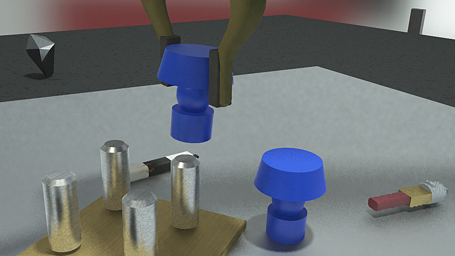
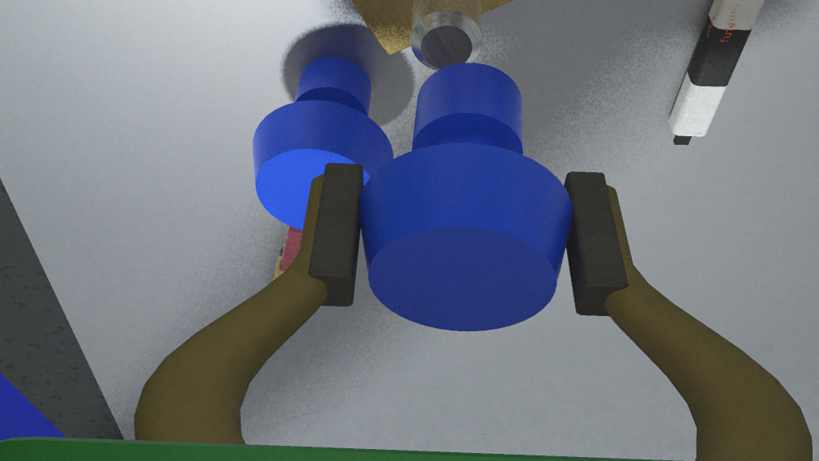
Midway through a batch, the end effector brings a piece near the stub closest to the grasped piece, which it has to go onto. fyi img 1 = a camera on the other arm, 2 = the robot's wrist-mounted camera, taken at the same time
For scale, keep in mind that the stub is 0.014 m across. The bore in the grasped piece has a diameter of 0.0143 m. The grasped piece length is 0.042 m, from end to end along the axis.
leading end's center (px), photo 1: [190, 135]
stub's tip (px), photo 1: [185, 158]
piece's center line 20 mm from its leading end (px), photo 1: [194, 95]
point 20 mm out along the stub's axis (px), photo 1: [185, 118]
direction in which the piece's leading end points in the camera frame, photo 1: [-0.10, 0.93, 0.34]
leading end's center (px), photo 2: [469, 103]
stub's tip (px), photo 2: [446, 48]
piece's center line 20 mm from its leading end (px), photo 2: [465, 180]
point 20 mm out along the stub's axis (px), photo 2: [445, 115]
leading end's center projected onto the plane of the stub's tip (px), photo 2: [468, 74]
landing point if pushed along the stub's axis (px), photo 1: [190, 152]
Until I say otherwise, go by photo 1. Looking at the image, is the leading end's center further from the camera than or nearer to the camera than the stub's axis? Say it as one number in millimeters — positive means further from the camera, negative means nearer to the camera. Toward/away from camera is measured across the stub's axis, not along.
7.4
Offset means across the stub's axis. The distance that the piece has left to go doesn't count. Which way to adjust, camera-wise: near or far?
Near.
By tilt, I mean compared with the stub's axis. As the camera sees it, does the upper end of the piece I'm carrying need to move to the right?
No
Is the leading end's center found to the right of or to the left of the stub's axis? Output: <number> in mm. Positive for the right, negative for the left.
2.5
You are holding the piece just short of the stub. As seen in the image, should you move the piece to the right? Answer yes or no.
No
